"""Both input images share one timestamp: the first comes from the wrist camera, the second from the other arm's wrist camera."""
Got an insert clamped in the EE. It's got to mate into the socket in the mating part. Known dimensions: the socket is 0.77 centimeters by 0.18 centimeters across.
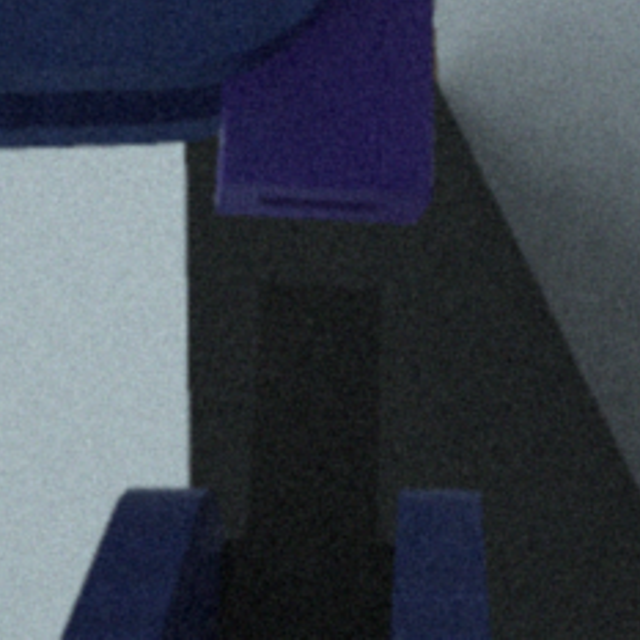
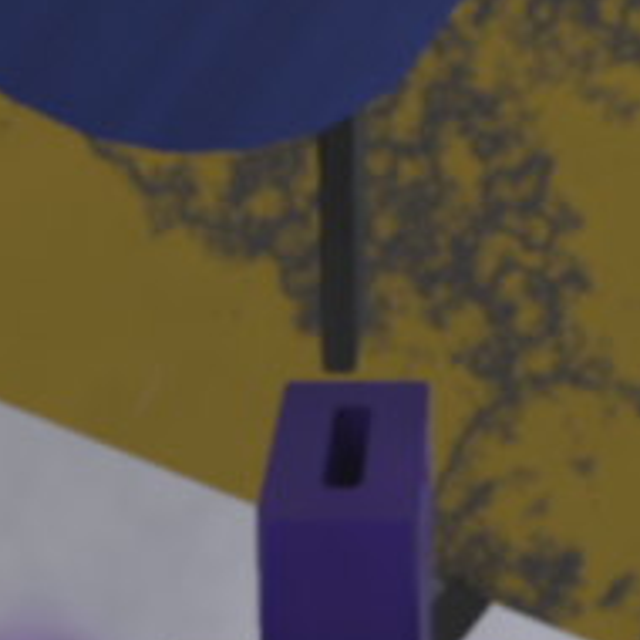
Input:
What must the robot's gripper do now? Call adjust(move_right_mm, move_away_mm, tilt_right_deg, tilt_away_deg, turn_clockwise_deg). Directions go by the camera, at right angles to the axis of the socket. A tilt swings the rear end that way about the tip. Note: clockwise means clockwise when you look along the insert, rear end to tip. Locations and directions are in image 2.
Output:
adjust(0.0, 0.0, 0, 0, 0)

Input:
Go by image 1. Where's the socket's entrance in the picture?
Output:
(322, 204)

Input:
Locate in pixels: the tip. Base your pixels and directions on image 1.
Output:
(319, 287)

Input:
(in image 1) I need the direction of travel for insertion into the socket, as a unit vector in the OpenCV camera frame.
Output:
[0.01, -0.90, 0.44]

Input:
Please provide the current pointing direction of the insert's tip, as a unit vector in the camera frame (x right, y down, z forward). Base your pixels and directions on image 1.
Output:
[0.00, -0.90, 0.43]

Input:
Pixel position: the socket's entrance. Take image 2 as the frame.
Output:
(347, 445)

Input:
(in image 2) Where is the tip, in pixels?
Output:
(344, 338)

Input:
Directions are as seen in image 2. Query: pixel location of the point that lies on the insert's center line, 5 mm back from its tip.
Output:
(343, 232)

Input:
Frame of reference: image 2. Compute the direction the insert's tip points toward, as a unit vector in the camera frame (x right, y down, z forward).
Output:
[0.00, 0.97, 0.22]

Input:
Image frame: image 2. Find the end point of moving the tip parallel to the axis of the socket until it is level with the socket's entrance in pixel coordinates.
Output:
(346, 445)

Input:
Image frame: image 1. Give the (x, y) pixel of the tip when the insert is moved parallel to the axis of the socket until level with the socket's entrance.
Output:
(322, 204)

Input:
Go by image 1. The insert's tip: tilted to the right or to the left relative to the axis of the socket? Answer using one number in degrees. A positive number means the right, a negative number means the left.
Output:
0
